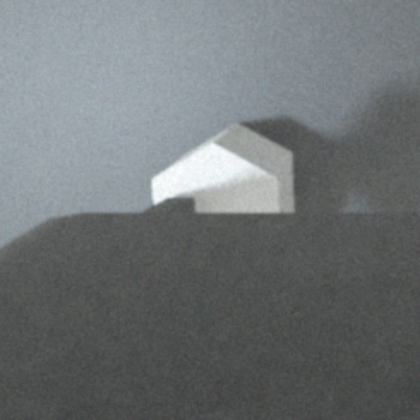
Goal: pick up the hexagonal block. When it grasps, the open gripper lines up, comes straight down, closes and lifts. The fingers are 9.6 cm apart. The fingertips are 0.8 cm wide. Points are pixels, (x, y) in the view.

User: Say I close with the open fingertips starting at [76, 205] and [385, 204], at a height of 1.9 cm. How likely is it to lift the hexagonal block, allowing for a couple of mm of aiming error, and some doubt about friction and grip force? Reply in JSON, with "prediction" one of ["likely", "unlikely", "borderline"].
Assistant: {"prediction": "likely"}
